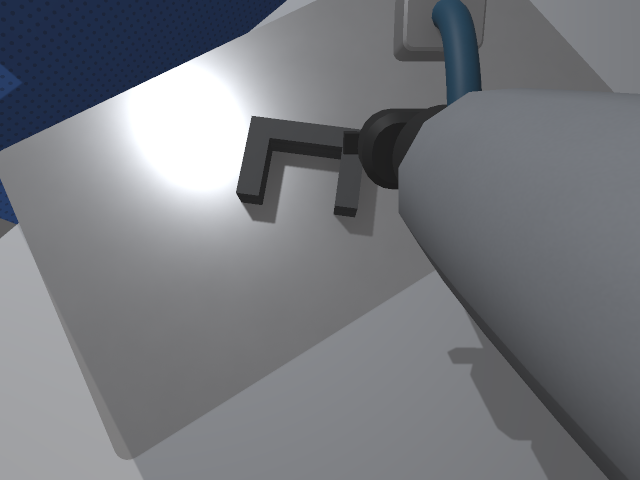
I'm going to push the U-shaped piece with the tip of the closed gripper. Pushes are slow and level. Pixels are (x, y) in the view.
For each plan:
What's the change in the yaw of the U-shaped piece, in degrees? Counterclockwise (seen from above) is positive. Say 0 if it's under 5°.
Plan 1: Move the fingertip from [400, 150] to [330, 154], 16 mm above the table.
0
